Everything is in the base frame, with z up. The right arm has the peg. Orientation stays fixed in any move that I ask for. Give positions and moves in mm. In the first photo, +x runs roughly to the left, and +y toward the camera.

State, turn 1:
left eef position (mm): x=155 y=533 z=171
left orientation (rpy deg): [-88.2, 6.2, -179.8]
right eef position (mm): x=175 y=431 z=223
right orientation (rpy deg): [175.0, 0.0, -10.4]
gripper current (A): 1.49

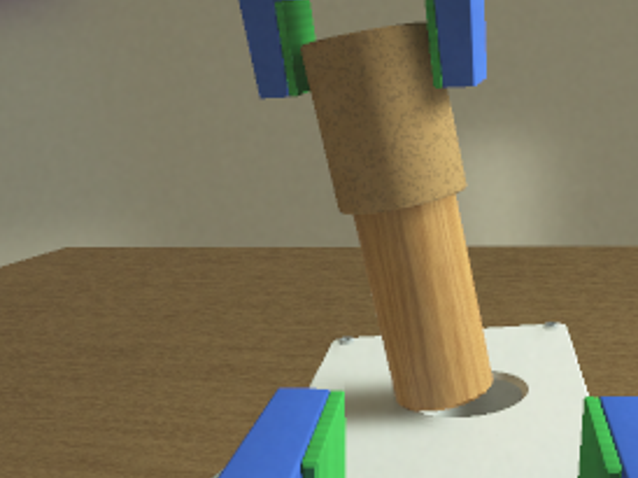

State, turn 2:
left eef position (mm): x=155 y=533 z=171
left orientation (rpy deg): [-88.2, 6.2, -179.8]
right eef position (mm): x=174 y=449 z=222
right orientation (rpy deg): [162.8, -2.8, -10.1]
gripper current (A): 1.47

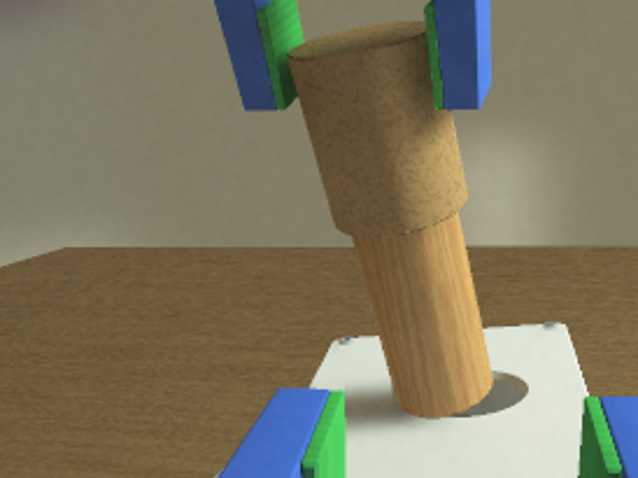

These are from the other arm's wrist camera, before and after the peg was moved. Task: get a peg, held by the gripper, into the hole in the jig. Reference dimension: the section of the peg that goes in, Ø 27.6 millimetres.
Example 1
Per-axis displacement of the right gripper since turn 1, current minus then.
x=-1 y=18 z=-1
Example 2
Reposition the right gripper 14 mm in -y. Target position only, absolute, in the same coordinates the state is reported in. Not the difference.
x=174 y=435 z=222
